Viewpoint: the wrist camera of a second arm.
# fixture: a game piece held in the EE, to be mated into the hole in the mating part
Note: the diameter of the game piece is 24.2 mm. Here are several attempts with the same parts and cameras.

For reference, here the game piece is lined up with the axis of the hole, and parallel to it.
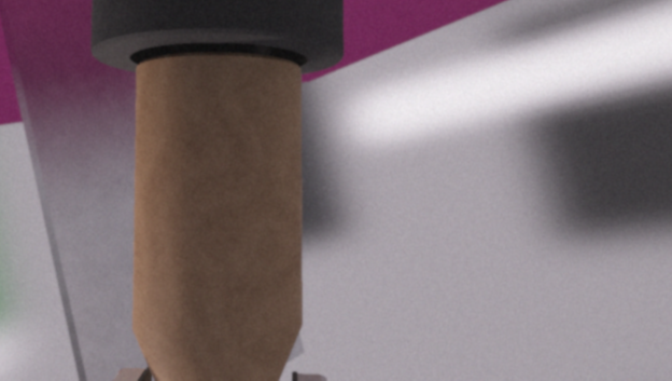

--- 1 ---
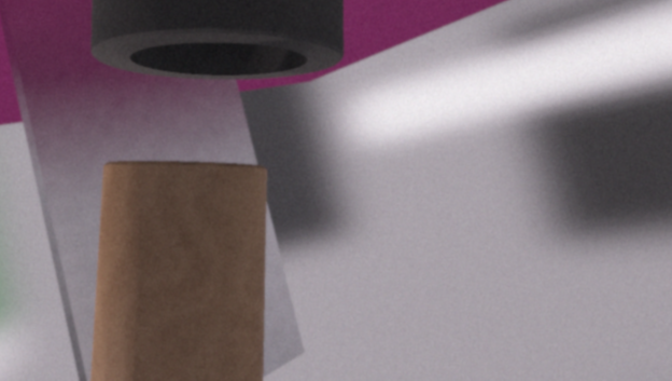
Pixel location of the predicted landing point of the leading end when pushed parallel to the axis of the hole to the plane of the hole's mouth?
(188, 64)

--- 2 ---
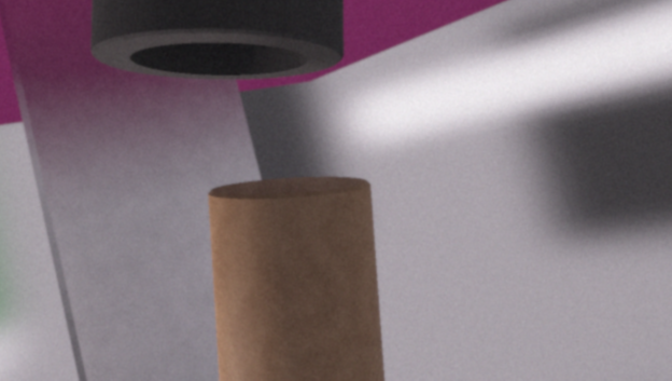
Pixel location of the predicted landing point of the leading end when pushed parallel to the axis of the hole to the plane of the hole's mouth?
(287, 63)
